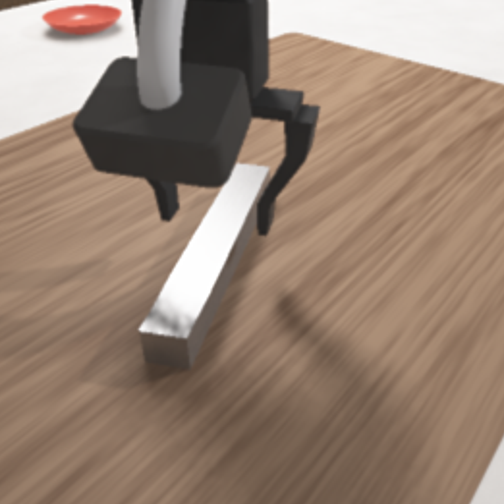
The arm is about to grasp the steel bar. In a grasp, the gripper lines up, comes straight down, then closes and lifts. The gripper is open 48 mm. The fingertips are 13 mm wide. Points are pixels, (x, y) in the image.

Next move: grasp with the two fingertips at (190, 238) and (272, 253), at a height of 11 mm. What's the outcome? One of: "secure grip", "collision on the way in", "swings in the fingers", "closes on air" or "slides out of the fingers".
secure grip
